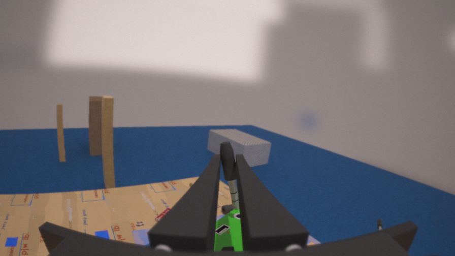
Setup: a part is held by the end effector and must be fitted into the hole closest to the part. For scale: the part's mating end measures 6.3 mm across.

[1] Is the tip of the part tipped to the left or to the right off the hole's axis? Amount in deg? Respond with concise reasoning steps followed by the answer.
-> Tip at (236, 208)
50 mm back along its center line: (227, 155)
If it were straight, that would be at (241, 154)
The difference has a component of 14.5 px to the left
At about 1.24 px/mm, that's 14.5 / 1.24 = 11.7 mm
Its tail end leans asin(11.7 / 50) = 14° that way, so its tip points to the right
Answer: right, 14 degrees
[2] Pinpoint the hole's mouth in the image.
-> (239, 216)
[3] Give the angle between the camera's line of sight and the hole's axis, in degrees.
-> 58 degrees
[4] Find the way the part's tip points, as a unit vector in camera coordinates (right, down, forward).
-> [0.17, 0.98, 0.15]
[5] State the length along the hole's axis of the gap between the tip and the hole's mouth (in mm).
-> 10.5 mm
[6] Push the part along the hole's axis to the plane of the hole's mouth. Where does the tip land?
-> (235, 218)
